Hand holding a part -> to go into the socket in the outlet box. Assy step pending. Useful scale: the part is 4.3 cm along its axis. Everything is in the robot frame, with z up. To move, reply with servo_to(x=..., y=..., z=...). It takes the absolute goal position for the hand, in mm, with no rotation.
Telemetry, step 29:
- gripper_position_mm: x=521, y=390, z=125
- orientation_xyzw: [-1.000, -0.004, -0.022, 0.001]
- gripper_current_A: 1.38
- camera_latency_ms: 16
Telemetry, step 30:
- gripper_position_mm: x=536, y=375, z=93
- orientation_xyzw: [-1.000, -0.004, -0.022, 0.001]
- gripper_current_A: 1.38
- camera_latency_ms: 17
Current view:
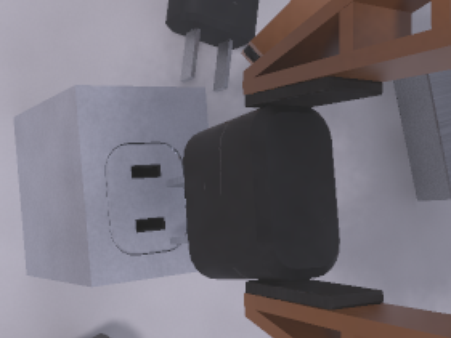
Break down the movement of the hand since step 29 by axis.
x=15, y=-15, z=-32
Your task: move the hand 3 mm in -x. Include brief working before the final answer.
Now at x=536, y=375, z=93
Move by x=-3, y=0, z=0
x: 536 - 3 = 533
y: 375 + 0 = 375
z: 93 + 0 = 93
Final answer: servo_to(x=533, y=375, z=93)
